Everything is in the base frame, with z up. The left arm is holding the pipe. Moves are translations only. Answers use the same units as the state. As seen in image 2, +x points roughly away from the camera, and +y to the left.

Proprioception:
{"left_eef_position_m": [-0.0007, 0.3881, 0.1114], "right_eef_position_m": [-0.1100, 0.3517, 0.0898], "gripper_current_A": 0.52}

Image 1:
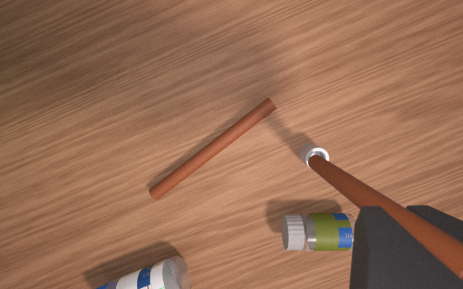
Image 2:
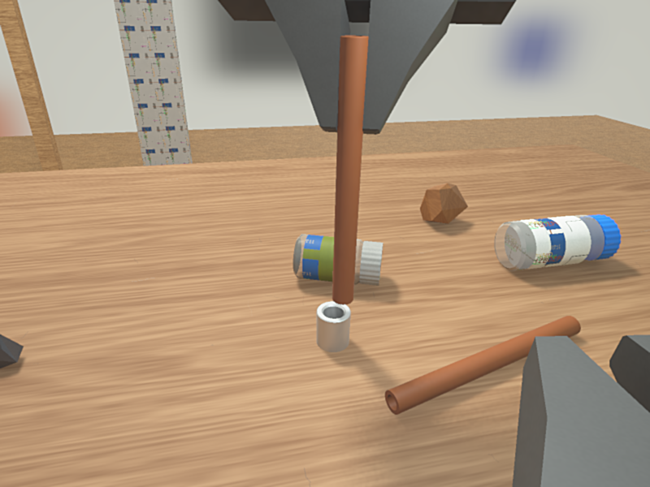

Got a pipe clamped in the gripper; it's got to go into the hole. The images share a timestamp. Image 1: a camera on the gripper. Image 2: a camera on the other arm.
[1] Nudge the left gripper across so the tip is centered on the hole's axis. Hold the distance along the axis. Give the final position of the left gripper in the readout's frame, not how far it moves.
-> [0.0002, 0.3923, 0.1114]
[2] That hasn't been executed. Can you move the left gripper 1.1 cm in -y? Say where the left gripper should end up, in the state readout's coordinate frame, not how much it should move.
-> [-0.0007, 0.3771, 0.1114]
